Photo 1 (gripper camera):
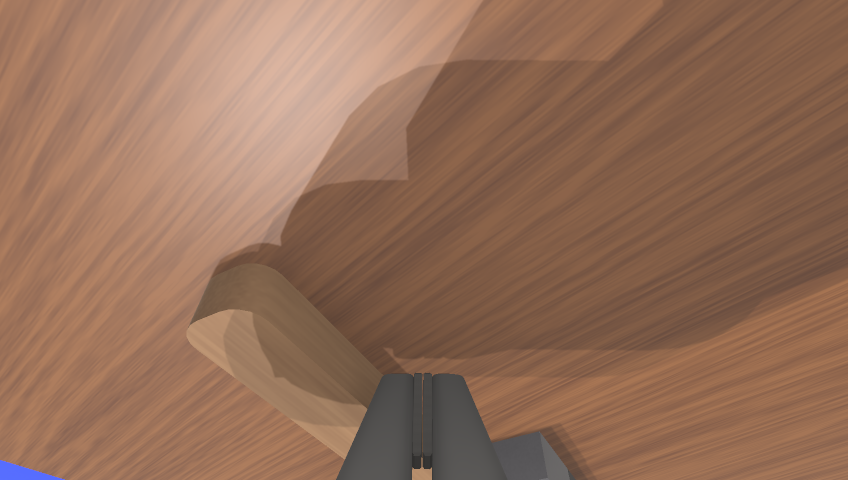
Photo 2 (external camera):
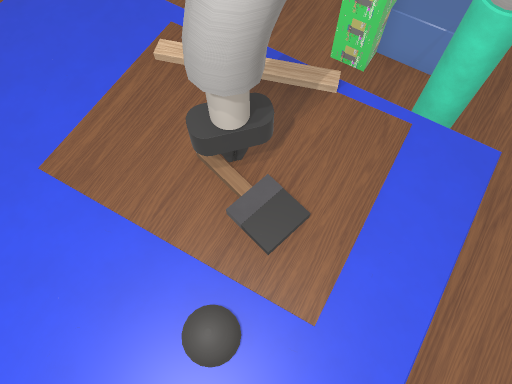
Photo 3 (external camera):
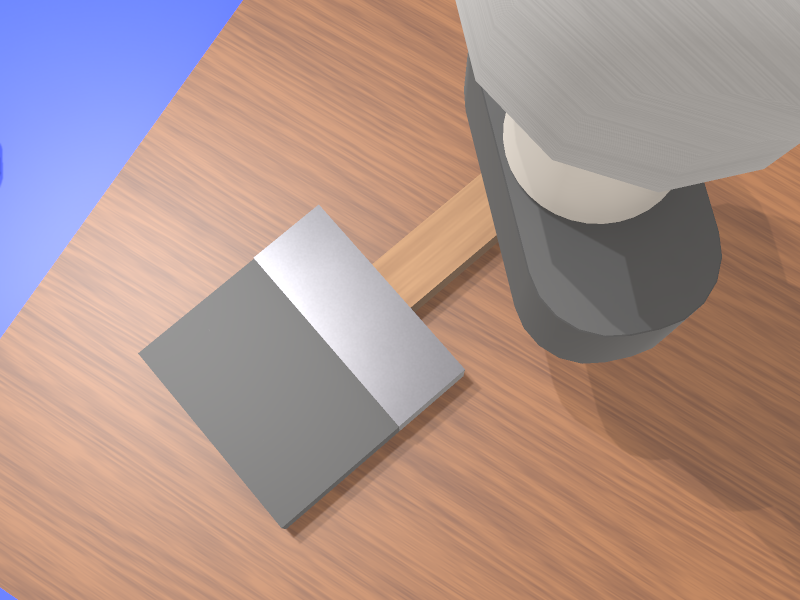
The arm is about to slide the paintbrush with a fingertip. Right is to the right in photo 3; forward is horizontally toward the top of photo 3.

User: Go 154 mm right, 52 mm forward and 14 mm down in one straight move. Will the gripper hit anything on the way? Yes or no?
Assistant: Yes
